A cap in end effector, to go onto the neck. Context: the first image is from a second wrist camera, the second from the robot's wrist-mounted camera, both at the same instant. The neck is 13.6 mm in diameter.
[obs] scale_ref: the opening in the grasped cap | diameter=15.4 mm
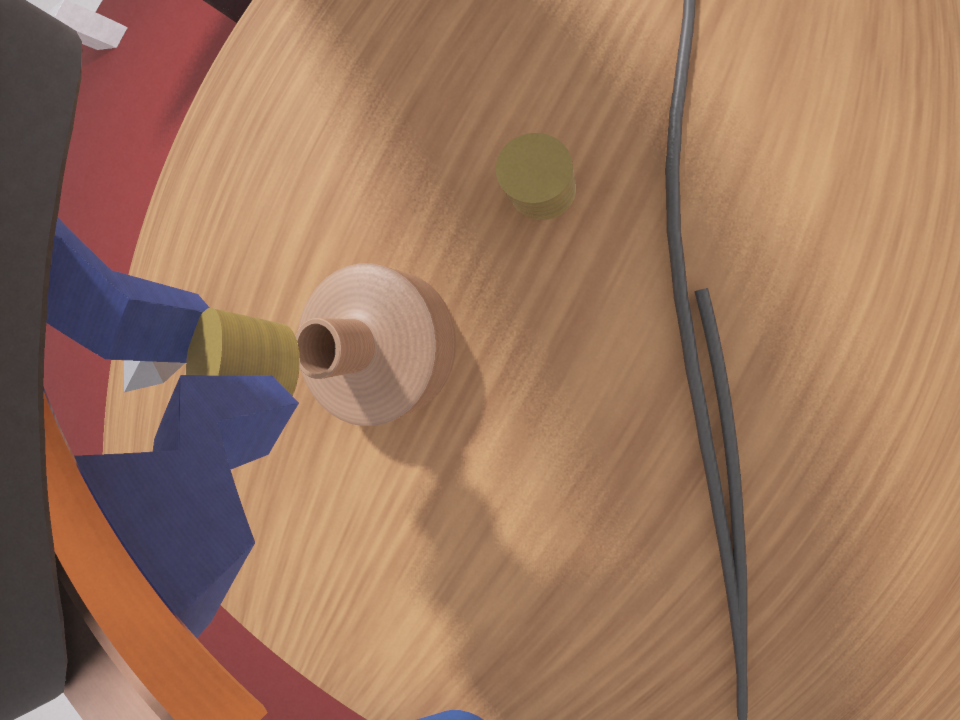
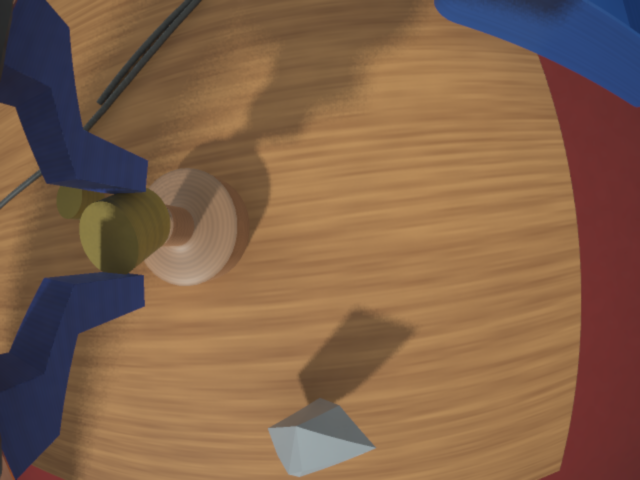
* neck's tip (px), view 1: [315, 348]
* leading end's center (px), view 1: [275, 369]
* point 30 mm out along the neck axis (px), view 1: [211, 357]
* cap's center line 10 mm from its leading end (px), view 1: [231, 363]
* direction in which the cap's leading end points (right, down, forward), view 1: [0.53, 0.12, 0.84]
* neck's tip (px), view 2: [154, 224]
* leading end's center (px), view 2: [142, 219]
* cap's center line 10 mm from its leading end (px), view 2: [121, 231]
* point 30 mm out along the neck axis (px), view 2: [89, 220]
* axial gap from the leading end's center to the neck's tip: 12.2 mm
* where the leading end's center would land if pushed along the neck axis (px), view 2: [164, 221]
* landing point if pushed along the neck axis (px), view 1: [311, 364]
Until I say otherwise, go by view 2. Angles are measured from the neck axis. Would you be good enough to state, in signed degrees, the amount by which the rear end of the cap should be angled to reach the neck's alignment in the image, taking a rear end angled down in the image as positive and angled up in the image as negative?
-20°
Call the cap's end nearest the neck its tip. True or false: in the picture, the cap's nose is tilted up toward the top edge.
True
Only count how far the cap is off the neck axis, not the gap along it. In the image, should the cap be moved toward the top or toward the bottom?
Bottom
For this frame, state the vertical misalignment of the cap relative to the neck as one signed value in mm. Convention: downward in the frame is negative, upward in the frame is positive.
+1.3 mm
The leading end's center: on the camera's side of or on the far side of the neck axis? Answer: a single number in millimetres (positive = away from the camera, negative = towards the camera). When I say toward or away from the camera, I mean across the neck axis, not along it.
-3.5
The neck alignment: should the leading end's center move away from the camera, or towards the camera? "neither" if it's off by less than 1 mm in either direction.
away
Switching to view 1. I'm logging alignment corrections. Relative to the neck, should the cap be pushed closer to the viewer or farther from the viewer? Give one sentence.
It should be pushed closer to the viewer.
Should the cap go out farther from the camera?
No
